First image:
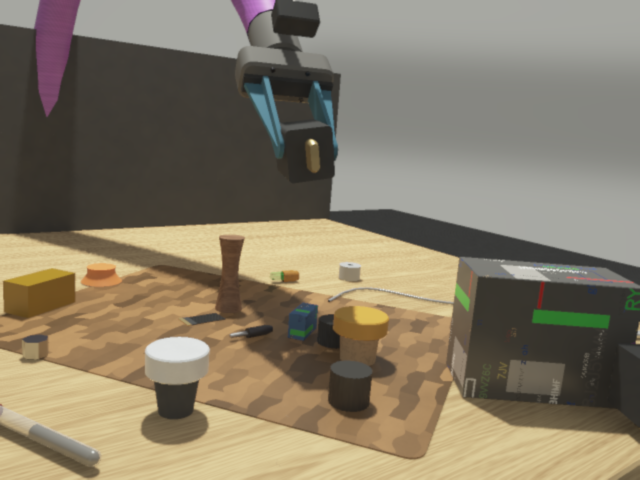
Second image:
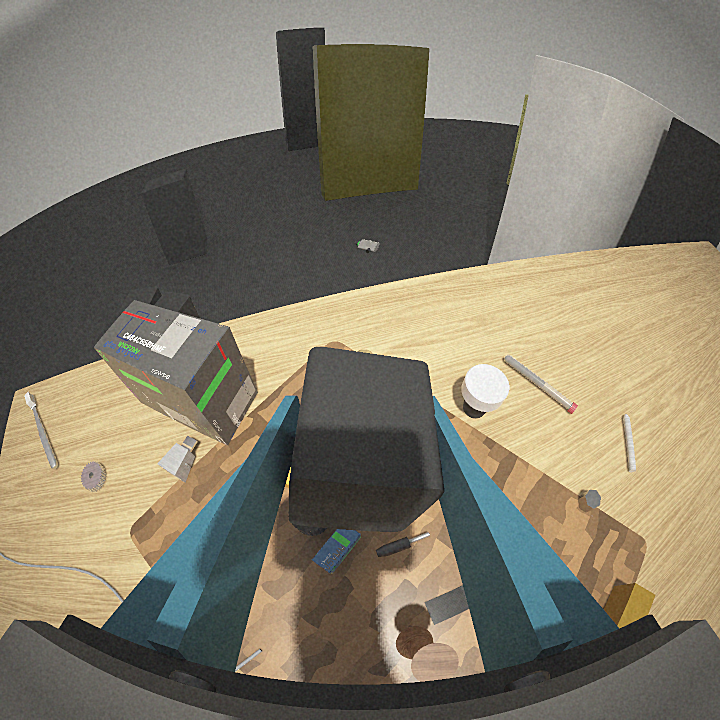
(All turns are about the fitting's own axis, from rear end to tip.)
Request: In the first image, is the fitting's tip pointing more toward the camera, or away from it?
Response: Toward
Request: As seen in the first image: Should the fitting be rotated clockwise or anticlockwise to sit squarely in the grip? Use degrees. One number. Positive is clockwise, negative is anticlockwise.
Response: 10
